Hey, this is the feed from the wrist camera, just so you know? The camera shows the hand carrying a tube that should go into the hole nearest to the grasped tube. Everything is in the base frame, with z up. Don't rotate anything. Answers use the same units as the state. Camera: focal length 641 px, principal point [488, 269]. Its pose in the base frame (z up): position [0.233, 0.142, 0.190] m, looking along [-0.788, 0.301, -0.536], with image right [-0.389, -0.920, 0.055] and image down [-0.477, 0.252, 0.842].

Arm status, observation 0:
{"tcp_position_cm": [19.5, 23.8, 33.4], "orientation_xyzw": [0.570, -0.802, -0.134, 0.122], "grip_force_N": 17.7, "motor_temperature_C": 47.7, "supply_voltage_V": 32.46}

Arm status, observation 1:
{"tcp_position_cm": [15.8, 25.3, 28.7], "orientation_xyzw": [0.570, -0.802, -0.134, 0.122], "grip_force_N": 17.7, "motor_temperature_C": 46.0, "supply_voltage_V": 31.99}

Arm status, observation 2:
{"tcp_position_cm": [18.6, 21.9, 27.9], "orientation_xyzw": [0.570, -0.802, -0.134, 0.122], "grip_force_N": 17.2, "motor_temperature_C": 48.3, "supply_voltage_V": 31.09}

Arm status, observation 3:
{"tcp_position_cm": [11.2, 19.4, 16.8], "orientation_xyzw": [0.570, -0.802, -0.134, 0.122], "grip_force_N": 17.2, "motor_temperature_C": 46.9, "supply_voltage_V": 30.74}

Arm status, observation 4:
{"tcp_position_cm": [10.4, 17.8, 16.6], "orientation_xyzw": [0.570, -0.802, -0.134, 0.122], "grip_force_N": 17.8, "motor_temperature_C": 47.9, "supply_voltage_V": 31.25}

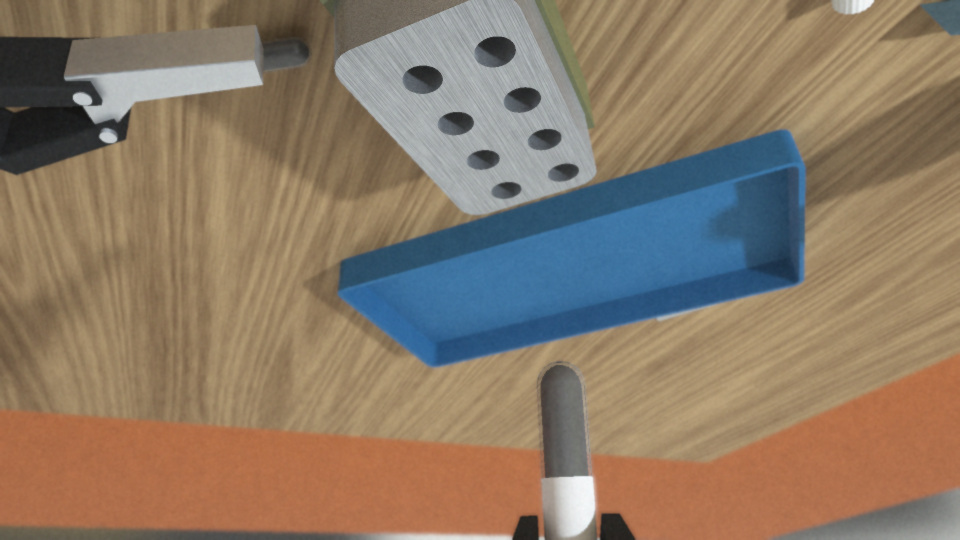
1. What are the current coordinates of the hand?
[10.4, 17.8, 16.6]

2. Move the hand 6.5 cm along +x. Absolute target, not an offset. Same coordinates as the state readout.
[16.9, 17.8, 16.6]

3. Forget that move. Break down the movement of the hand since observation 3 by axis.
[-0.8, -1.6, -0.2]
